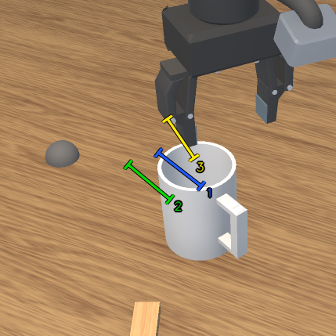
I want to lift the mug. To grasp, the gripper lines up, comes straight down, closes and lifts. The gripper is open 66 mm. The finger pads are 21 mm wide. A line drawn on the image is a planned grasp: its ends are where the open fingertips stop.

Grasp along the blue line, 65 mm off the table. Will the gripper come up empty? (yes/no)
no
